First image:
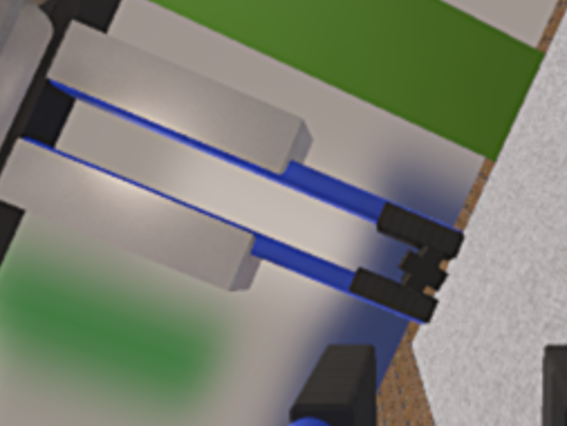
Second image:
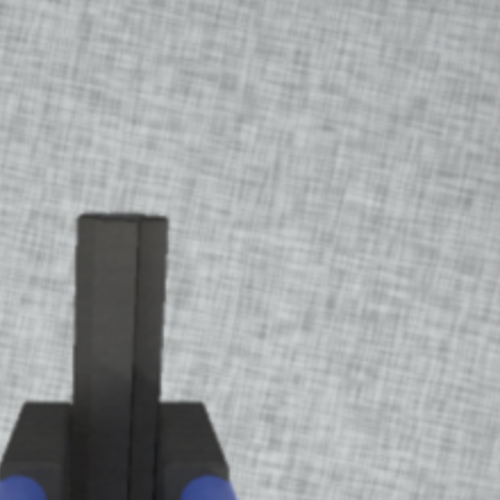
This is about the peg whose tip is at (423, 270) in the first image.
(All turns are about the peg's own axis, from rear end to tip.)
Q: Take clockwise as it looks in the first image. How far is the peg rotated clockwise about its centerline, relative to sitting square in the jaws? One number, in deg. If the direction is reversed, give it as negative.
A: +9
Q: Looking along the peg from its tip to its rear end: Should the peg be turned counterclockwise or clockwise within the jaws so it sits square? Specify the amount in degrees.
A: counterclockwise, 9 degrees
